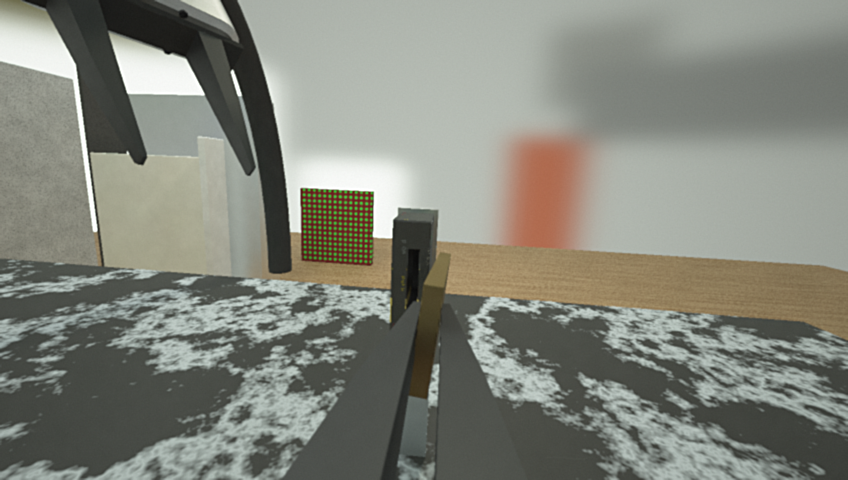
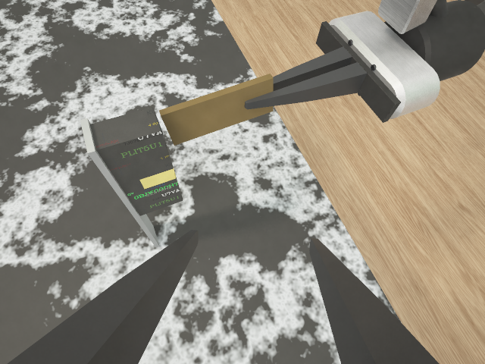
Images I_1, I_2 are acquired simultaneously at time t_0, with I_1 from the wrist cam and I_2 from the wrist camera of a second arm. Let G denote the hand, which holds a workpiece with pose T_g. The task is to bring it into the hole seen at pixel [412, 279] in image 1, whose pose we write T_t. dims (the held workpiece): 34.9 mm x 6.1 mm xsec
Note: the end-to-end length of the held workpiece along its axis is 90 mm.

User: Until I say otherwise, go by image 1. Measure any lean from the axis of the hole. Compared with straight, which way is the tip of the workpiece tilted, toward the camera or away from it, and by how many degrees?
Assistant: Away from the camera, 6.0°
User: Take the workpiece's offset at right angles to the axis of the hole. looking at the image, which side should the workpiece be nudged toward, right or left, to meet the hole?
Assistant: left
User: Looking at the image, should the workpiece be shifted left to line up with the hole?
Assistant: Yes
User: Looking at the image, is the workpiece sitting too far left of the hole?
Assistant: No
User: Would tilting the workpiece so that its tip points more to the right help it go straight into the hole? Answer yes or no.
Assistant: no
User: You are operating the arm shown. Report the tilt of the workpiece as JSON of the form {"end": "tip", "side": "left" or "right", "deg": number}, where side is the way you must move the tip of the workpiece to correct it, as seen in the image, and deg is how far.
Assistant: {"end": "tip", "side": "left", "deg": 3.2}
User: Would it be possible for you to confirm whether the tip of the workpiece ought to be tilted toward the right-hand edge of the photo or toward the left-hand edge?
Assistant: It ought to be tilted toward the left-hand edge.
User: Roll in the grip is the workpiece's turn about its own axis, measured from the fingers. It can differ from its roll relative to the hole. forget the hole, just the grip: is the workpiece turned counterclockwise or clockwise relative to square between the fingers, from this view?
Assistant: clockwise
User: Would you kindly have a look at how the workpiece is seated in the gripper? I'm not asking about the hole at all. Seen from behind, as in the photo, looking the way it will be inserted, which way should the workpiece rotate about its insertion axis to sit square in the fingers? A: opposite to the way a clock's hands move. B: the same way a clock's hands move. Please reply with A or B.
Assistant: A
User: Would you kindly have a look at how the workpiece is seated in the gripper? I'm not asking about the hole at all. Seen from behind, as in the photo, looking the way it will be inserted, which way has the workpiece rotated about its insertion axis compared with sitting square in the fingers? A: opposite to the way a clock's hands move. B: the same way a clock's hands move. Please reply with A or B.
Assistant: B
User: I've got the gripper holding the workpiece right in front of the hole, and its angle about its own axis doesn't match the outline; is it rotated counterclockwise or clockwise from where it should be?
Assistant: It's rotated 5.0° clockwise from where it should be.
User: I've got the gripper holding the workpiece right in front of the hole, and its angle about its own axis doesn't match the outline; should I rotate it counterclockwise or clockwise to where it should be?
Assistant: Rotate it 5.0° counterclockwise.
